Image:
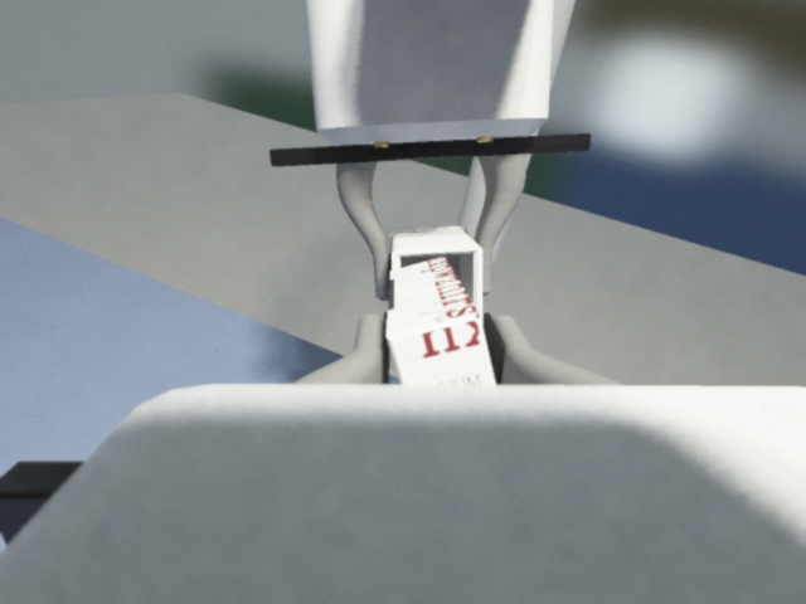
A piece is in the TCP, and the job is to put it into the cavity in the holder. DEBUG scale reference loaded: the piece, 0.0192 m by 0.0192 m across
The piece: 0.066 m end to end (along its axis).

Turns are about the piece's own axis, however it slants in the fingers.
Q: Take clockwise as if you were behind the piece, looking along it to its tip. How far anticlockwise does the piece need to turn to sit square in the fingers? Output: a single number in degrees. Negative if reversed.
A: -16

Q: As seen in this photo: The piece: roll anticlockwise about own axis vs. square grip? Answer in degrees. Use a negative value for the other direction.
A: 16

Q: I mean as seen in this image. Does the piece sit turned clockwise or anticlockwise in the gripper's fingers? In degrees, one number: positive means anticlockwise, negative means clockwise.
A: 16

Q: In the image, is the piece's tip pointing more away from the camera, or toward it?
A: away

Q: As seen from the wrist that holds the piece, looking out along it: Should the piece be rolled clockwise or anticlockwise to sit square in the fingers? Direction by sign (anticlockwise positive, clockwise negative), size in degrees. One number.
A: -16
